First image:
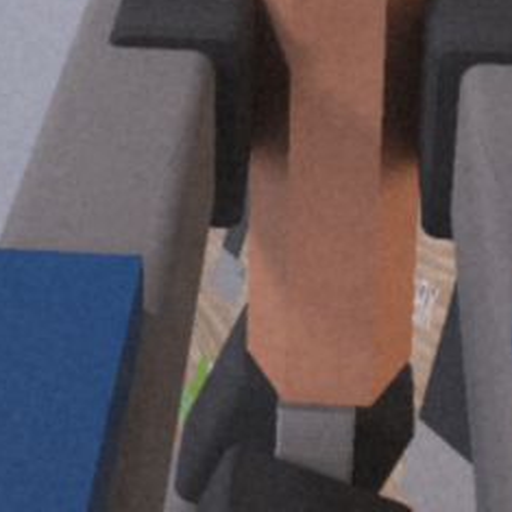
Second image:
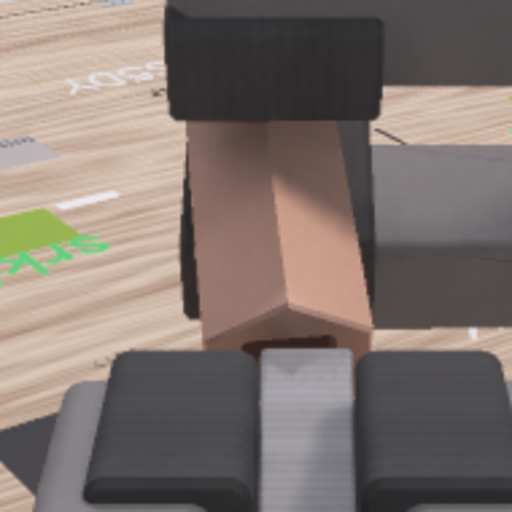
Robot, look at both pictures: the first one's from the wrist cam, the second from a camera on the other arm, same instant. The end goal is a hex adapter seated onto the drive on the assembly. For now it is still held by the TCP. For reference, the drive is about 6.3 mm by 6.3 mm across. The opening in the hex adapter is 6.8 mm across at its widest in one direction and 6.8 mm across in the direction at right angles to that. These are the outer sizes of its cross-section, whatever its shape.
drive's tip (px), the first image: (317, 381)
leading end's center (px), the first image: (329, 355)
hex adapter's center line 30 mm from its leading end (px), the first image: (338, 28)
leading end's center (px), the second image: (289, 368)
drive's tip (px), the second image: (306, 378)
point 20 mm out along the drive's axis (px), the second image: (306, 184)
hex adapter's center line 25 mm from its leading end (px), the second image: (259, 133)
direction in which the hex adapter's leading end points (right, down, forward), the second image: [0.10, 0.67, -0.73]
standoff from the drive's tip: 1.6 mm
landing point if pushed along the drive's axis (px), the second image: (289, 386)
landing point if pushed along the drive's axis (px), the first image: (328, 370)

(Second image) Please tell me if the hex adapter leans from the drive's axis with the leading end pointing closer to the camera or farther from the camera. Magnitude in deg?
farther, 1°

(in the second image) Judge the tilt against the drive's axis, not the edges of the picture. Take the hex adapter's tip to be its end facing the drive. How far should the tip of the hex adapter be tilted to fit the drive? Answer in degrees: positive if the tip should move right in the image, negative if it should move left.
-6°

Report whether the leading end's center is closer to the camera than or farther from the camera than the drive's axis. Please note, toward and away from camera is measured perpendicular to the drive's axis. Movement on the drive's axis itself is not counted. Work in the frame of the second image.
farther

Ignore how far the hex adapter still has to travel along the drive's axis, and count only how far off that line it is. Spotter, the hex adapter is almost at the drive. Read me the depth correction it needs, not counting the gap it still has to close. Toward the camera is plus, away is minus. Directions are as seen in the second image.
+0.9 mm

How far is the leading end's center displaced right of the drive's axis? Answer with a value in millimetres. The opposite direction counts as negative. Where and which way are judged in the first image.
0.8

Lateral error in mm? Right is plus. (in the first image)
0.8 mm
